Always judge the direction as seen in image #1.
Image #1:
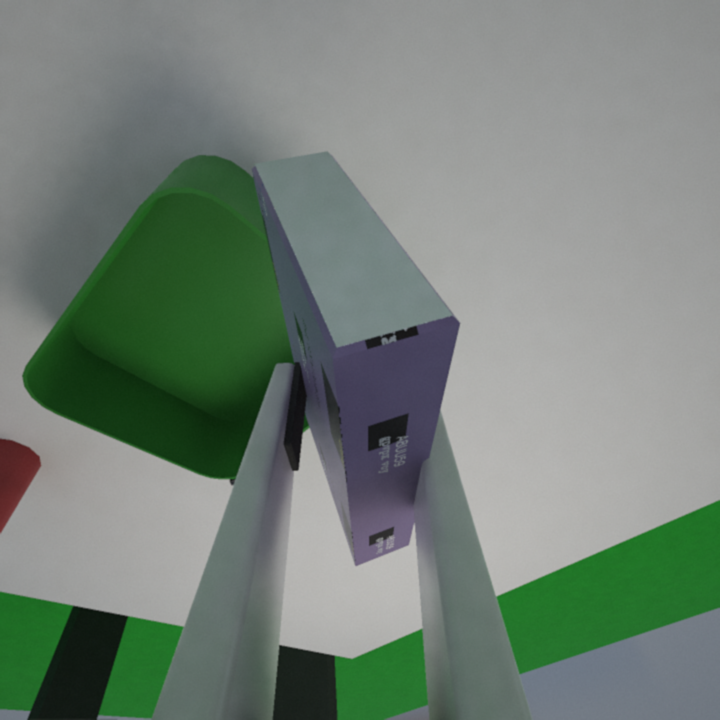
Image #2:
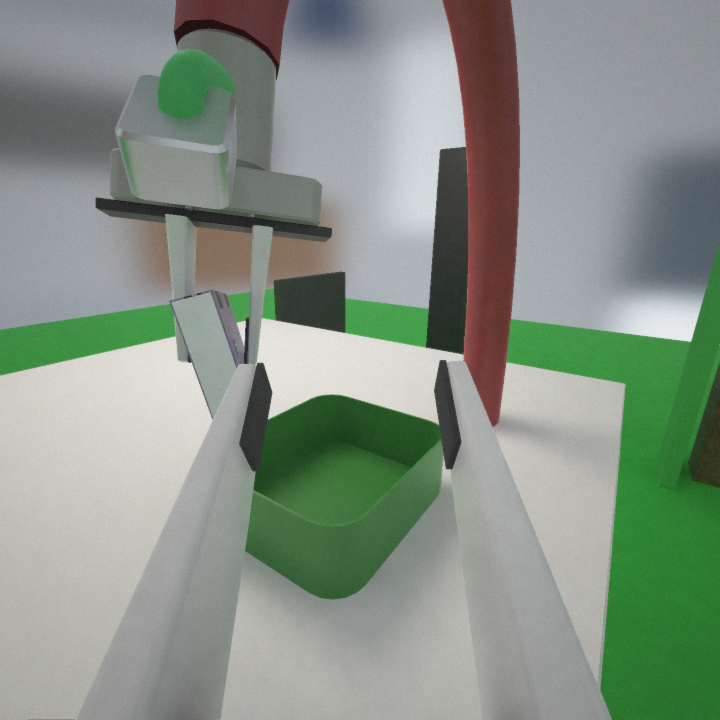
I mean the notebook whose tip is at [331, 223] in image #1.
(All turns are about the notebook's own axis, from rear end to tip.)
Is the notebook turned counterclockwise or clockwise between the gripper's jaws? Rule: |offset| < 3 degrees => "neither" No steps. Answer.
counterclockwise
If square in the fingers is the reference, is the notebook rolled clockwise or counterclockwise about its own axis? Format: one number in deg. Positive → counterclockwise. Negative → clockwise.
20
